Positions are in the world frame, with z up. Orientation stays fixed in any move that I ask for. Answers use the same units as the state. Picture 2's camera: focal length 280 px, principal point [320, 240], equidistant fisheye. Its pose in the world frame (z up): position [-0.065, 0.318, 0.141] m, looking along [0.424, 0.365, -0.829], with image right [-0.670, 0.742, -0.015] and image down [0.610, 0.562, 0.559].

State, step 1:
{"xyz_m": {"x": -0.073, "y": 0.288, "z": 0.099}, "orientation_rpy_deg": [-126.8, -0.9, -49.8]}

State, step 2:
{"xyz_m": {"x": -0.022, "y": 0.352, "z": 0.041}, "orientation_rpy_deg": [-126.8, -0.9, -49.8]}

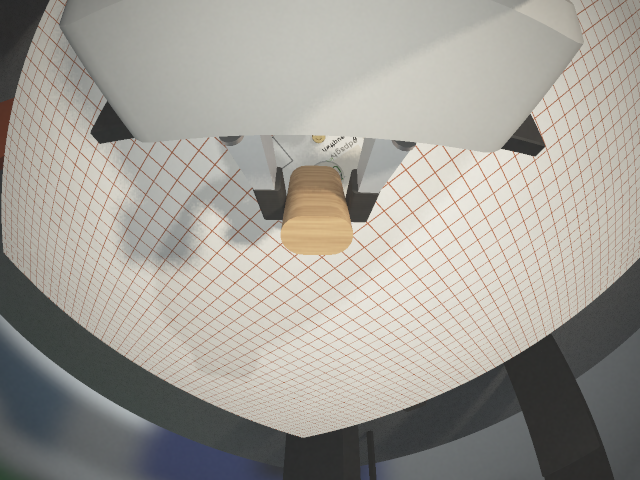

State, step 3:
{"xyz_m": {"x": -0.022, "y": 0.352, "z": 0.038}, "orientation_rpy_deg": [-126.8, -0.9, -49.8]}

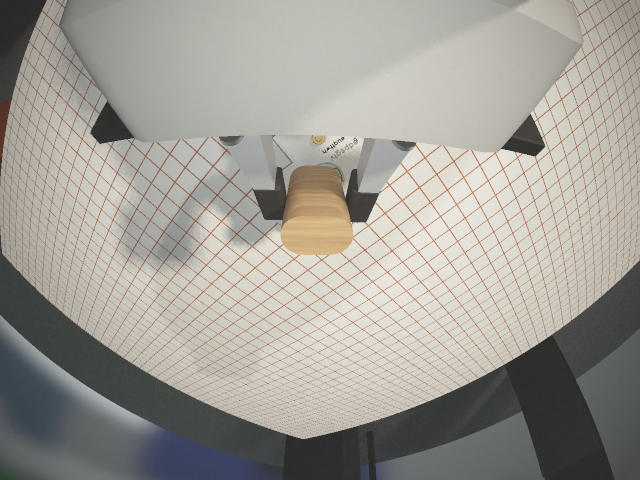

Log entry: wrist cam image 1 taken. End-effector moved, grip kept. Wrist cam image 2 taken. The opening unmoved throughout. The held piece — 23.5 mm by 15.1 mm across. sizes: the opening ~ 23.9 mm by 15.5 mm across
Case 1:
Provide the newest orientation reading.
[-126.8, -0.9, -49.8]
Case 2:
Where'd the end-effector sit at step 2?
{"x": -0.022, "y": 0.352, "z": 0.041}
